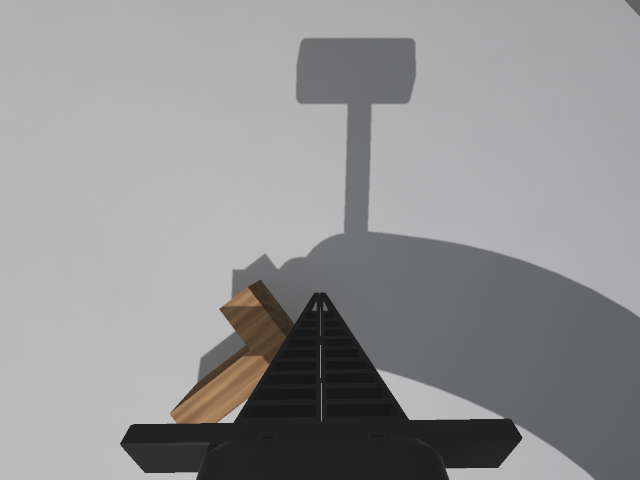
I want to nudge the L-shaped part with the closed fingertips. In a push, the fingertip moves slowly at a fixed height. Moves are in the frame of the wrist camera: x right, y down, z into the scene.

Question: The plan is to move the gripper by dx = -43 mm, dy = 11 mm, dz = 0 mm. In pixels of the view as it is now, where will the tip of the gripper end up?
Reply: (249, 314)

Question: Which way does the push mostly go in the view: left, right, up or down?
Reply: left

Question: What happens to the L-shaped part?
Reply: It slides, and turns counterclockwise by about 20° (seen from above).

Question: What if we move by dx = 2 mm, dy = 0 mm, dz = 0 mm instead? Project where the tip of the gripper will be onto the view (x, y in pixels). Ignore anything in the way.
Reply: (323, 295)
